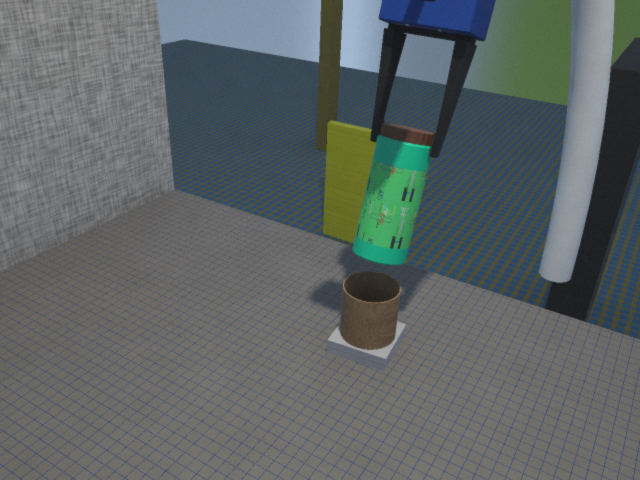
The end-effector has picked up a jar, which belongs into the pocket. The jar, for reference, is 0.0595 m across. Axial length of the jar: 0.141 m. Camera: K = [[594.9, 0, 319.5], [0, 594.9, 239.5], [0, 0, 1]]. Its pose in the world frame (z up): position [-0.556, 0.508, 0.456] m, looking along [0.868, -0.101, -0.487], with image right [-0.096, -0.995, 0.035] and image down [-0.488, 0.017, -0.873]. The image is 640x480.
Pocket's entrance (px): (371, 286)
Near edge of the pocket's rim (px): (370, 302)
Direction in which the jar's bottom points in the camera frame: [-0.20, 0.94, 0.27]
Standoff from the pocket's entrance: 41.5 mm
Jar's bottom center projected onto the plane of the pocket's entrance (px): (375, 287)
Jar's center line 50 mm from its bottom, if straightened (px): (382, 215)
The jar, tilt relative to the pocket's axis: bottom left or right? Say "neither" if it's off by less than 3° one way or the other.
Left
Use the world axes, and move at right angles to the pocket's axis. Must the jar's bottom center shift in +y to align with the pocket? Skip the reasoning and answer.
Yes
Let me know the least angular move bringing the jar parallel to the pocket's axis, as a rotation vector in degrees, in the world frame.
[-11, -12, 0]
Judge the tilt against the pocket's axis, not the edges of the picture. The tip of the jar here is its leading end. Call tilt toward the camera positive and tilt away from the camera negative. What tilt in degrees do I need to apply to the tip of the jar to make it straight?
-14°
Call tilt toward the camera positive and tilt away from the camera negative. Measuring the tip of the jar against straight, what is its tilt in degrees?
+14°
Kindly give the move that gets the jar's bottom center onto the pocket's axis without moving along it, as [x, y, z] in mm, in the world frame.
[3.2, 3.6, 0.0]
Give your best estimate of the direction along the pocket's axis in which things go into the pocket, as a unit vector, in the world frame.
[0.00, 0.00, -1.00]
